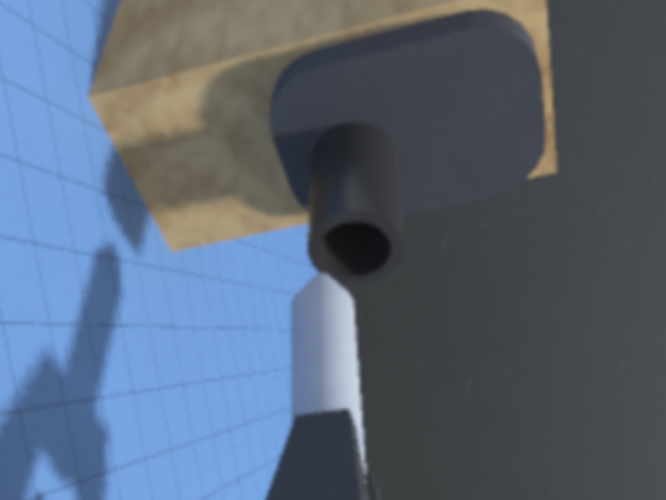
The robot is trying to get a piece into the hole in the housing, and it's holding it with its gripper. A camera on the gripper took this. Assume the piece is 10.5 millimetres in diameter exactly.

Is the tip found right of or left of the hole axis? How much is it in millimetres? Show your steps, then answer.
Tip at (320, 280), hole at (355, 249)
Gap along the axis ≈ 6.5 mm
Pushed straight in, it lands at (321, 255)
Its miss has a component of 33.4 px left
Scale that way ≈ 5.65 px/mm
Offset = 33.4 / 5.65 = 5.9 mm
Final answer: left, 5.9 mm

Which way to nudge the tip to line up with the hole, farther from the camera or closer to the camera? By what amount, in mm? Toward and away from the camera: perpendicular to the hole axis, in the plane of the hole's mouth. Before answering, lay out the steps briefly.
Tip at (320, 280), hole at (355, 249)
Gap along the axis ≈ 6.5 mm
Pushed straight in, it lands at (321, 255)
Its miss has a component of 5.9 px farther from the camera
Scale that way ≈ 4.35 px/mm
Offset = 5.9 / 4.35 = 1.4 mm
Final answer: closer, 1.4 mm

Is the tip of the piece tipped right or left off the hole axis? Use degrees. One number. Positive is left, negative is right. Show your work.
Tip at (320, 280)
20 mm back along its center line: (324, 367)
If it were straight, that would be at (318, 368)
The difference has a component of 6.0 px right
At about 6.32 px/mm, that's 6.0 / 6.32 = 0.9 mm
Its back end leans asin(0.9 / 20) = 3° that way, so its tip points left
Final answer: 3

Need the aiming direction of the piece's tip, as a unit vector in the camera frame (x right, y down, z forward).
[-0.02, -0.79, 0.61]

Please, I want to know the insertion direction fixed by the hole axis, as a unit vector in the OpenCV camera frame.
[0.03, -0.80, 0.60]

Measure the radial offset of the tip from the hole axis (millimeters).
6.1 mm
